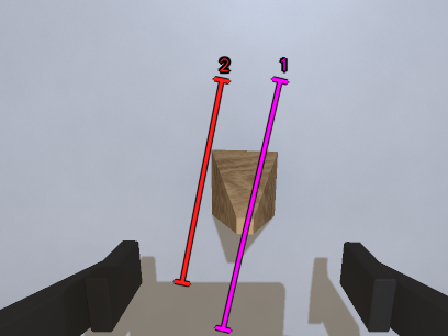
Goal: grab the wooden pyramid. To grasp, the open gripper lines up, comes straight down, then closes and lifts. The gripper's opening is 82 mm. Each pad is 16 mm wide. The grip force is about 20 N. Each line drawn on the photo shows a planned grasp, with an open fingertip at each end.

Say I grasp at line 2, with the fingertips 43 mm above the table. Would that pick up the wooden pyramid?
No
